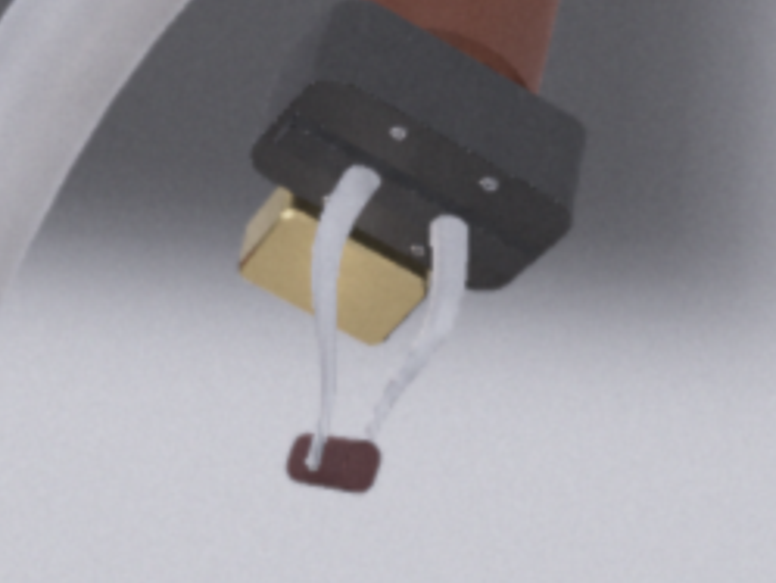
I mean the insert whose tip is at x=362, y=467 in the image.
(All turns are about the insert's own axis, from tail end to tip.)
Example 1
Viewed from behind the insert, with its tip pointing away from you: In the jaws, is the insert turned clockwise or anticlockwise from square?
Clockwise
